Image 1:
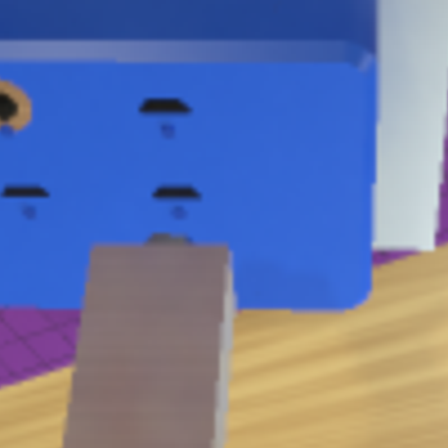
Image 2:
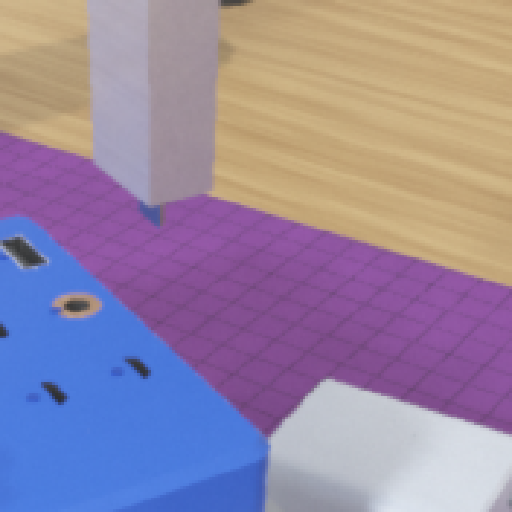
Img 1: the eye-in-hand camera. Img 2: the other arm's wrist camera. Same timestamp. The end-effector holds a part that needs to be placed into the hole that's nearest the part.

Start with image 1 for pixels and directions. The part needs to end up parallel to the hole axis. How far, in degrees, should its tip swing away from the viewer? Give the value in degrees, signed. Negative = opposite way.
0.0

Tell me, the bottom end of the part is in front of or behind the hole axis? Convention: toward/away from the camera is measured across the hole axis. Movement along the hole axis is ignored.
in front

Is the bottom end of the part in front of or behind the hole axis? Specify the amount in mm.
in front, 1.7 mm

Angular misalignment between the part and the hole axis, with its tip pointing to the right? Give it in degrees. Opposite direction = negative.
0.0

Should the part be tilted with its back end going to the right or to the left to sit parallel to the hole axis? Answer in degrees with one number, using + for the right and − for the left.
0.0

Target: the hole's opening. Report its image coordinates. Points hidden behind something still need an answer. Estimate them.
[164, 106]

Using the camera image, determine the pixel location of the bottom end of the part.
[169, 238]

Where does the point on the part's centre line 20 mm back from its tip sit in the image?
[155, 361]

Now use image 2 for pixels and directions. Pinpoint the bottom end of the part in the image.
[152, 218]

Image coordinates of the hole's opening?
[138, 366]

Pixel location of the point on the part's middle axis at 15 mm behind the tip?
[152, 111]

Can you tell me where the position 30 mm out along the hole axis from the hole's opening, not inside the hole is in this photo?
[136, 183]

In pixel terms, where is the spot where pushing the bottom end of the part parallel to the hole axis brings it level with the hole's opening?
[153, 372]

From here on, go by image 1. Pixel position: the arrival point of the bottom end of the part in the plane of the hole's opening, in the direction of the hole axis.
[184, 99]
